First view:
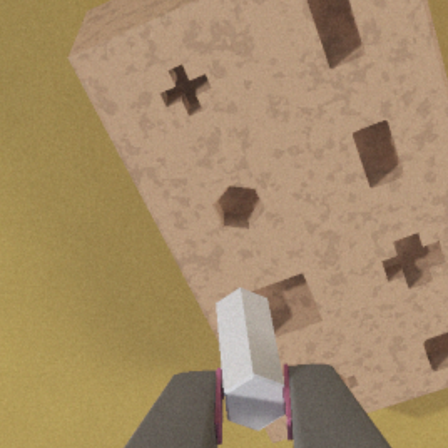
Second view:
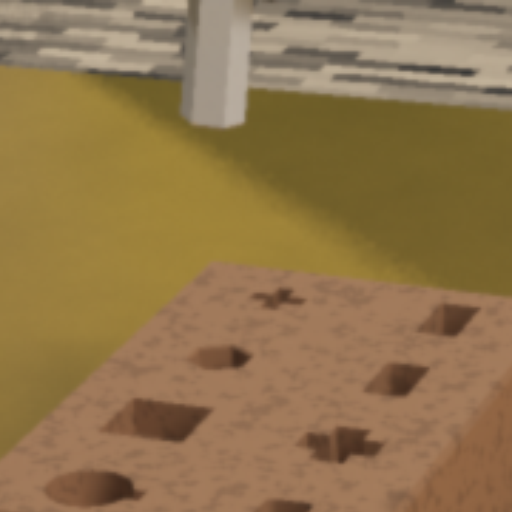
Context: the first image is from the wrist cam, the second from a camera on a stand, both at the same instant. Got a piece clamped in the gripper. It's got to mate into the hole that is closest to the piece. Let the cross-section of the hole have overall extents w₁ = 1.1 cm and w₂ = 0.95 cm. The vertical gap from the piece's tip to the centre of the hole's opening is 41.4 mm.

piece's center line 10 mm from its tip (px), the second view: [216, 60]
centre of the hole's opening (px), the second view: [219, 357]
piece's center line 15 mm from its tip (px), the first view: [248, 355]
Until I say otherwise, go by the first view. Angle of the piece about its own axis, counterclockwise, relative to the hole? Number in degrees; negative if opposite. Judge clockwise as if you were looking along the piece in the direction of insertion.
-18
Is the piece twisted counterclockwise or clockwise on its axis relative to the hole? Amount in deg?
18° clockwise
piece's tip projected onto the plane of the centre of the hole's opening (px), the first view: [238, 206]
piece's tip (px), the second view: [212, 120]
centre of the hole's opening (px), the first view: [239, 208]
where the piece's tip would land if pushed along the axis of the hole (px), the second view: [221, 355]
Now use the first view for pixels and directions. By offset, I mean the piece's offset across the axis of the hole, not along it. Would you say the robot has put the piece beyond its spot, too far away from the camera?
No
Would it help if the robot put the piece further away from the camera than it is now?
Yes
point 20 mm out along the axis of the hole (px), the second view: [215, 245]
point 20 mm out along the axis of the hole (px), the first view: [241, 255]
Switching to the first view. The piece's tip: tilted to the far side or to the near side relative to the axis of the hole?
far side
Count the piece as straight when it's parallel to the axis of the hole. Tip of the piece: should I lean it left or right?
Right.
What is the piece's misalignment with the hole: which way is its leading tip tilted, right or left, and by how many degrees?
Left, 3 degrees
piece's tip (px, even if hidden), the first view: [242, 312]
